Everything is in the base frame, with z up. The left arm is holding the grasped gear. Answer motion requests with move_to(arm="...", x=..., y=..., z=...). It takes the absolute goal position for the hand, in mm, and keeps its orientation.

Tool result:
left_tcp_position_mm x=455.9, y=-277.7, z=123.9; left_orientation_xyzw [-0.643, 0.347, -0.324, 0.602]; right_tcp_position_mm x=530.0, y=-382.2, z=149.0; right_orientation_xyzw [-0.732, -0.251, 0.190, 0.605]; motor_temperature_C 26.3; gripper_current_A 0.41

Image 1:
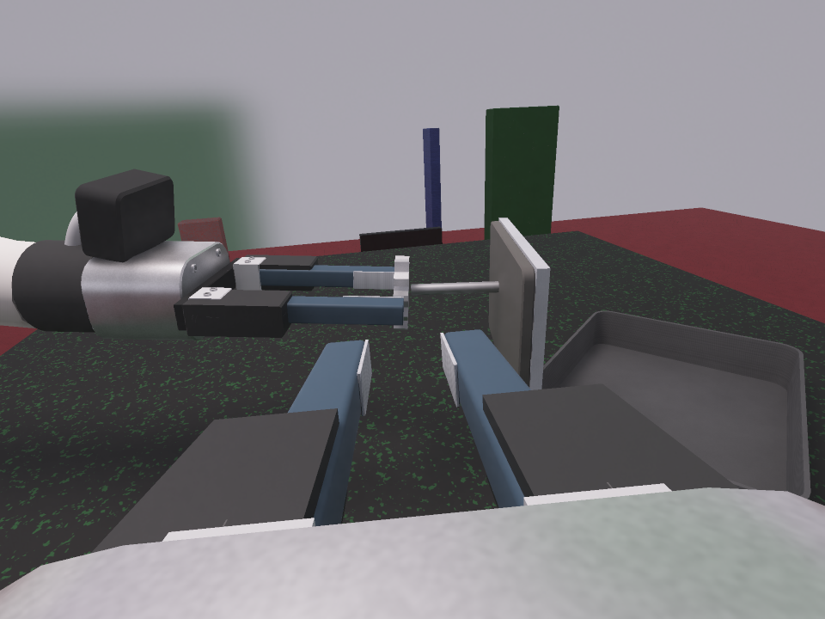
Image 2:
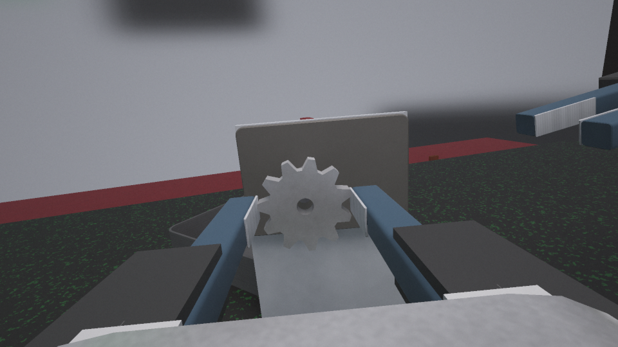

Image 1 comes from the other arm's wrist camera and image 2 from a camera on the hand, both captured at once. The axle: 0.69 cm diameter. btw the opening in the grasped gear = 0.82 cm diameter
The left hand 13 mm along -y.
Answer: move_to(arm="left", x=455.9, y=-290.7, z=123.9)
